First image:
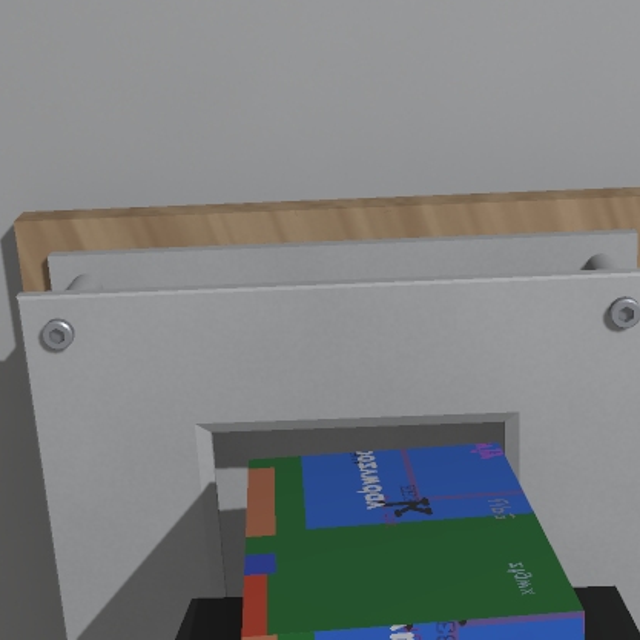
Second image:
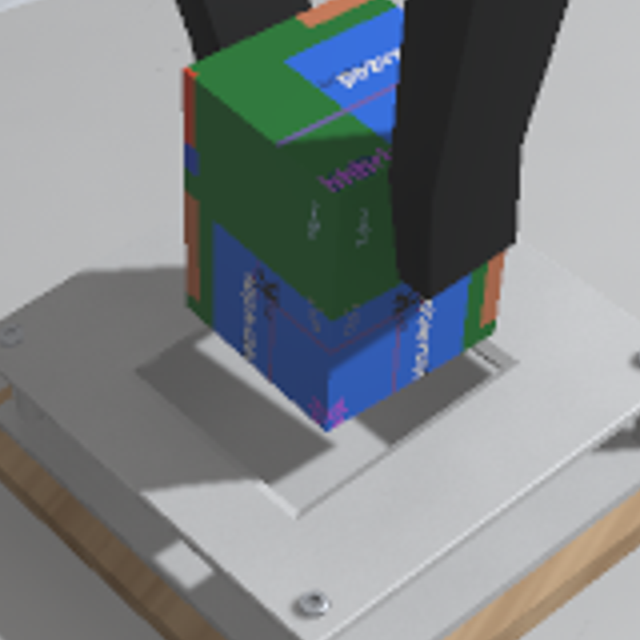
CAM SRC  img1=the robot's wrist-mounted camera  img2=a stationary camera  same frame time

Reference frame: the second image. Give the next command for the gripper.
Tilt the held piece's tail end 8° left, pivoting on its leading end. Shift the held piece 4.9 mm left. Then guide it straight in.
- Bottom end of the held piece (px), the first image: (379, 566)
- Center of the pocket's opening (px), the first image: (363, 558)
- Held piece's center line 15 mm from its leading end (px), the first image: (389, 619)
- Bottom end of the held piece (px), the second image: (339, 319)
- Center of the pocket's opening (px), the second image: (315, 364)
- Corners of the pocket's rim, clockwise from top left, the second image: (131, 365), (330, 238), (502, 363), (297, 506)
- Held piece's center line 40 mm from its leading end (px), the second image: (351, 122)
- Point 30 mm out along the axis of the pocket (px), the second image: (295, 226)
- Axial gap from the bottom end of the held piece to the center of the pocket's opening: 8.7 mm
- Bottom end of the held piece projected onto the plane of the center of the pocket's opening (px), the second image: (344, 358)
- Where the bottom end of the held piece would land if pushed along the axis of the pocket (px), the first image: (378, 533)

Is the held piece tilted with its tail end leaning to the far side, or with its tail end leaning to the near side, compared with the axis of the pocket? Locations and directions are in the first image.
Near side

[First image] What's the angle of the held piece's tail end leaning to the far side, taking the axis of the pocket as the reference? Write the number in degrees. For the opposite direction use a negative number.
-6

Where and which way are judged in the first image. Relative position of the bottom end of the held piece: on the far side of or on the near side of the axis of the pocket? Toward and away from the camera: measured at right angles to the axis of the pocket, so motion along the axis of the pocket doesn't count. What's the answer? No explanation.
Near side

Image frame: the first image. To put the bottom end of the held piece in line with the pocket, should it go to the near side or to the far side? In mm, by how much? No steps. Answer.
Far side, 4.4 mm
